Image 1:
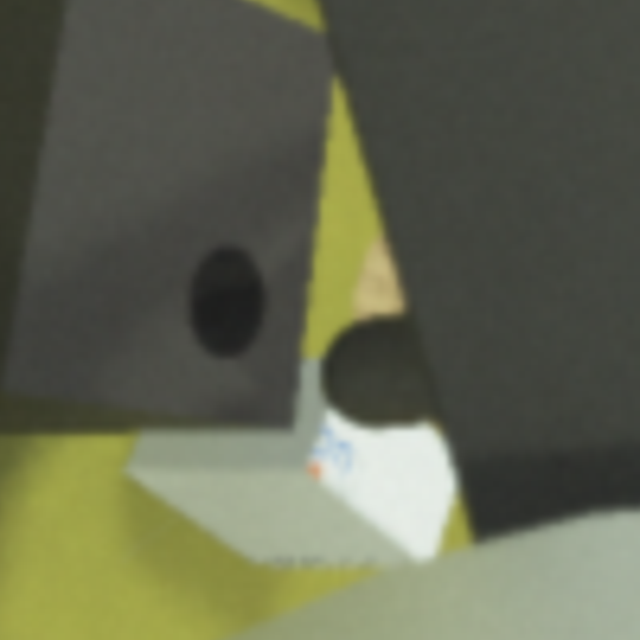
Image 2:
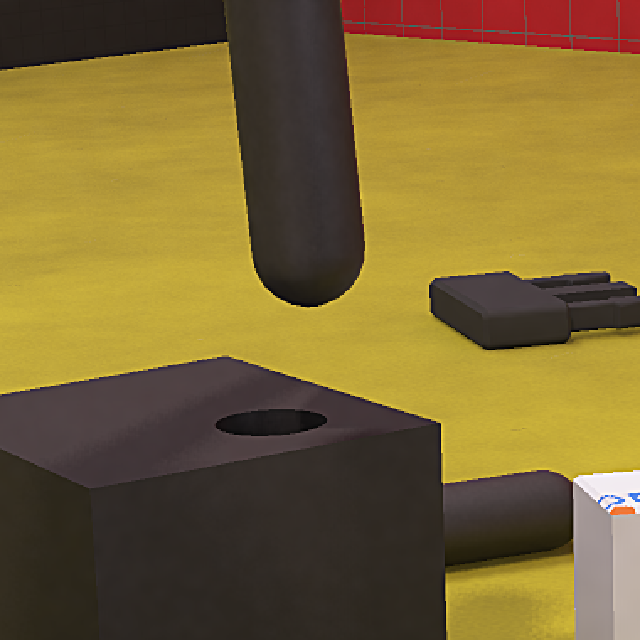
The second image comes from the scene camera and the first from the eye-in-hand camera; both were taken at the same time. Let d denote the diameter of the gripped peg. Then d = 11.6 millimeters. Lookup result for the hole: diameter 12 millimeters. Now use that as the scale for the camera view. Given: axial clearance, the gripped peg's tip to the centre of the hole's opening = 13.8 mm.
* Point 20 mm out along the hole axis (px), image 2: (262, 237)
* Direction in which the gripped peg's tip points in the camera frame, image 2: [0.14, 0.97, 0.21]
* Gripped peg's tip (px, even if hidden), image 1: (333, 377)
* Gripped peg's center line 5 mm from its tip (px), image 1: (373, 372)

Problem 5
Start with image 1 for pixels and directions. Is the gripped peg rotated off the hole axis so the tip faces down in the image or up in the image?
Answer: Down

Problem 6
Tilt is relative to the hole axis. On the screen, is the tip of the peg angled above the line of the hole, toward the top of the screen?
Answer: No
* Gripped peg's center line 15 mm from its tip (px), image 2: (298, 160)
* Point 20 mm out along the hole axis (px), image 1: (385, 294)
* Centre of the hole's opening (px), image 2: (270, 422)
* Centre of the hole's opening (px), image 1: (227, 302)
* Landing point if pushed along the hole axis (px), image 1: (225, 380)

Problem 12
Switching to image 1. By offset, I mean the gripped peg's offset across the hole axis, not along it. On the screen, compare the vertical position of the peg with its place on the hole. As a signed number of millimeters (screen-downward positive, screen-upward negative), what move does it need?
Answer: -8.1 mm

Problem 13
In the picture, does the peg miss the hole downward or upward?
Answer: It misses downward in the picture.
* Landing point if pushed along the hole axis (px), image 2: (319, 434)
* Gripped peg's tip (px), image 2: (314, 304)

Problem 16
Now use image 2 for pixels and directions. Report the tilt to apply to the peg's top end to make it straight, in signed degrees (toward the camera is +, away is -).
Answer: +2°

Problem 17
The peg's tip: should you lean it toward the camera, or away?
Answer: away
